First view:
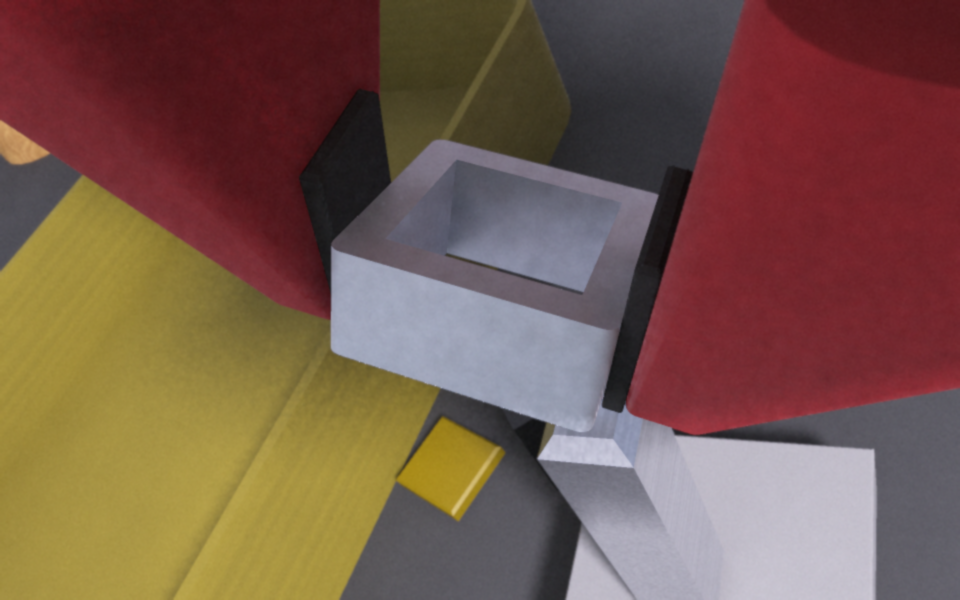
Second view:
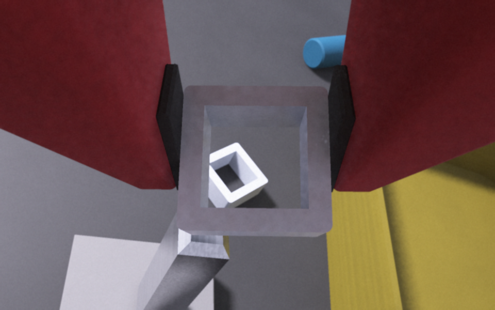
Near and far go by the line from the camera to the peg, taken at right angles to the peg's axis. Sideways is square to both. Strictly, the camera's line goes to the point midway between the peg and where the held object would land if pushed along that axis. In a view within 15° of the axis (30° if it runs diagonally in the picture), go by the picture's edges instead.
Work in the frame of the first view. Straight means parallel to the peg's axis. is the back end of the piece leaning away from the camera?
yes
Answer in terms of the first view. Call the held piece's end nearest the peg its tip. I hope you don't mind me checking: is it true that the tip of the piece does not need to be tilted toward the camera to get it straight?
Yes
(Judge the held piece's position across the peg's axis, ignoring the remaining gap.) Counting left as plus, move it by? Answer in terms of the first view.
-3.2 mm
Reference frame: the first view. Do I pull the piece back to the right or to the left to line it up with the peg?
right
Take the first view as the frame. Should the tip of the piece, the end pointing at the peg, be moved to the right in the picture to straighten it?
Yes
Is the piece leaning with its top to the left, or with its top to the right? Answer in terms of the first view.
Top to the right
